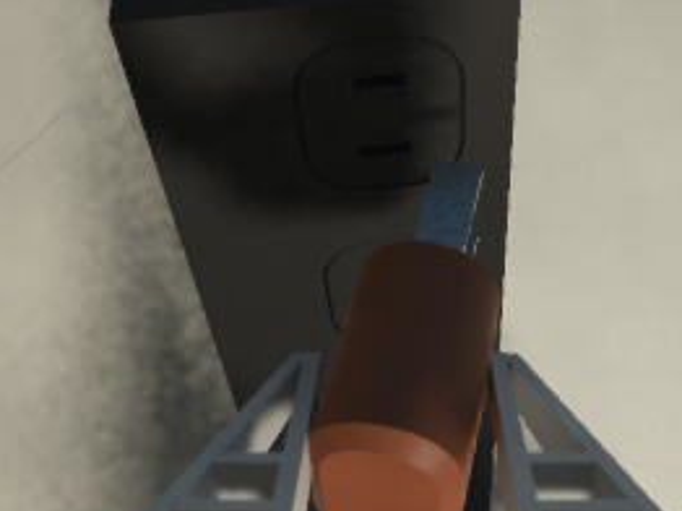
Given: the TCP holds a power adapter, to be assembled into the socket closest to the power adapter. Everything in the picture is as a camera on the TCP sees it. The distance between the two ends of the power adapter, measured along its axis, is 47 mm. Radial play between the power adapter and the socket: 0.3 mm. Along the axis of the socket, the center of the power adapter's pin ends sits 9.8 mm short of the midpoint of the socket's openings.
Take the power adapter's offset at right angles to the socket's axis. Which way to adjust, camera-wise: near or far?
Near.
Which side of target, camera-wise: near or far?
Far.
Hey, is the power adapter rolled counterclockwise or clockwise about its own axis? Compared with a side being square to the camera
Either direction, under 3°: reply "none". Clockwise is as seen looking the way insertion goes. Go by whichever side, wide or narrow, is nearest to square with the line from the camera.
counterclockwise
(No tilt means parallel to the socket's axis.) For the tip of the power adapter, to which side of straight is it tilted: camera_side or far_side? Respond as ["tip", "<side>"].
["tip", "far_side"]
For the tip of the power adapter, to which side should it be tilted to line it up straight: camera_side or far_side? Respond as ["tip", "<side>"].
["tip", "camera_side"]
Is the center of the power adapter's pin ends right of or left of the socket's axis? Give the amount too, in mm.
right, 8.7 mm
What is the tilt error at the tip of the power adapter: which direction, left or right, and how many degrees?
Right, 17°
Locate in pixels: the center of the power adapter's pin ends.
[458, 199]
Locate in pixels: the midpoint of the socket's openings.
[381, 118]
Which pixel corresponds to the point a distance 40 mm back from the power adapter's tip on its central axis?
[394, 454]
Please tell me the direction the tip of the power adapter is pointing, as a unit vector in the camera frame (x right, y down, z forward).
[0.21, -0.76, 0.61]
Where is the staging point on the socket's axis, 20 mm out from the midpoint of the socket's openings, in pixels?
[394, 232]
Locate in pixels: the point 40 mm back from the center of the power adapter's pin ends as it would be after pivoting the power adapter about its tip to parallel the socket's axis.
[502, 464]
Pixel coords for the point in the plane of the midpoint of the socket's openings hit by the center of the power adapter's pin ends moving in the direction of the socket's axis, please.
[449, 147]
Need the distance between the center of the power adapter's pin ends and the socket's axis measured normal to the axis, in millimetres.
11.4 mm
